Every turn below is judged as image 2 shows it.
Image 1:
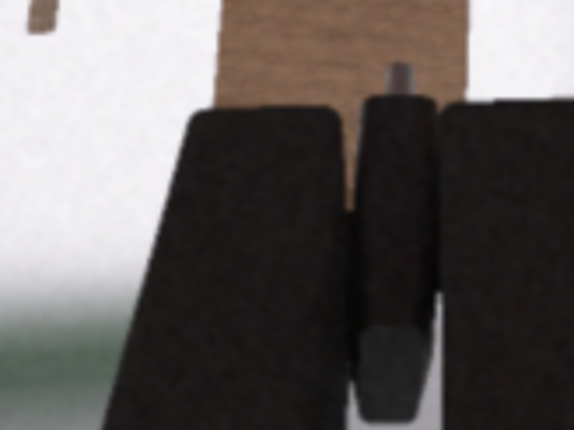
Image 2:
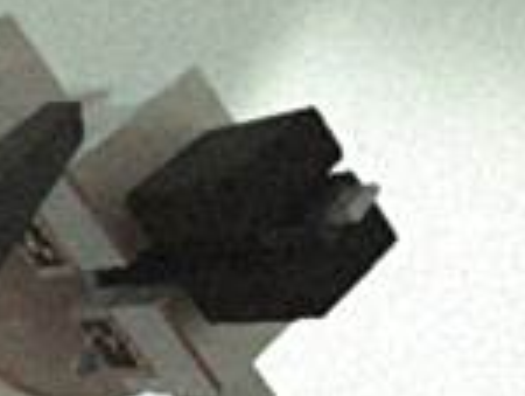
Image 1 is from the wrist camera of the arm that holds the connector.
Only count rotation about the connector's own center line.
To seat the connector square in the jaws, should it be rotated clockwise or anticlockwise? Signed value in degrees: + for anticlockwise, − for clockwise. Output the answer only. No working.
-4

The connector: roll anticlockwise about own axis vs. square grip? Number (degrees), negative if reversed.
4
